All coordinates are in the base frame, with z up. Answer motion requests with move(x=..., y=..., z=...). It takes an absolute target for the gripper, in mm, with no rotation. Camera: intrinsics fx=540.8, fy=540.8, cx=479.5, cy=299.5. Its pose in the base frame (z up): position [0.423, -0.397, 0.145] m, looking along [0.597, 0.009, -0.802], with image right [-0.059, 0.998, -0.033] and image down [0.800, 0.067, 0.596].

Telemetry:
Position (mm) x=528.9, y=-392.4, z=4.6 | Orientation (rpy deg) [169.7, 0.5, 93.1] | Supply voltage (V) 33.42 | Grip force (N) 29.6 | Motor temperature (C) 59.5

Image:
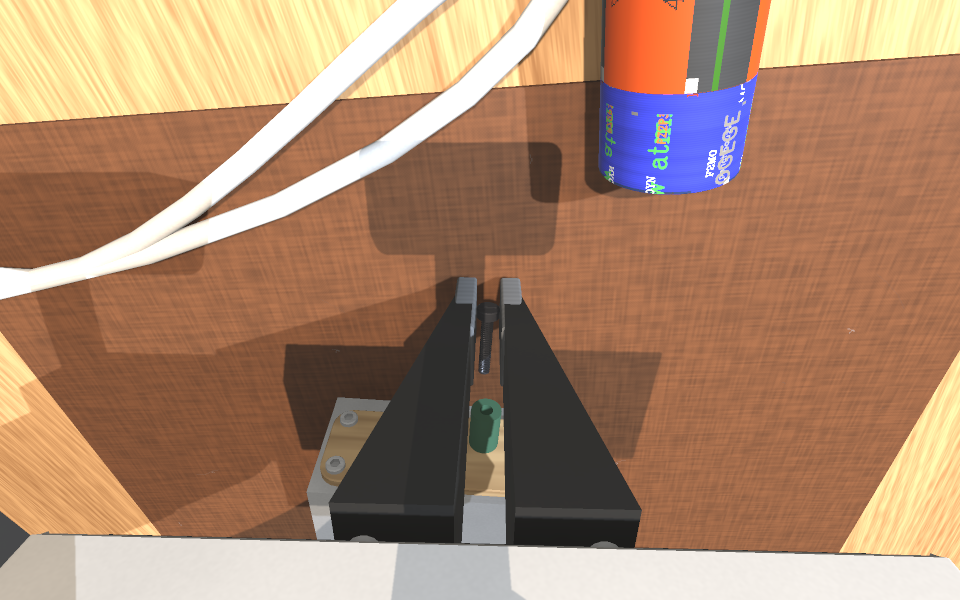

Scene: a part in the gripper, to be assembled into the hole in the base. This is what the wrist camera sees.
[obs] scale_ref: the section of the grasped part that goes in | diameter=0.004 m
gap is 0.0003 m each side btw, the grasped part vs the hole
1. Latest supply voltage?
33.42 V
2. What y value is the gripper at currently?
-392.4 mm
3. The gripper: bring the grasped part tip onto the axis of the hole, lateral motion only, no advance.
move(x=528.9, y=-390.6, z=12.0)
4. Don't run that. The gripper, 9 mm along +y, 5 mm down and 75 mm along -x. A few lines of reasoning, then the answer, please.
Now at x=528.9, y=-392.4, z=4.6
Move by x=-75.0, y=9.0, z=-5.0
x: 528.9 - 75.0 = 453.9
y: -392.4 + 9.0 = -383.4
z: 4.6 - 5.0 = -0.4
So: move(x=453.9, y=-383.4, z=-0.4)
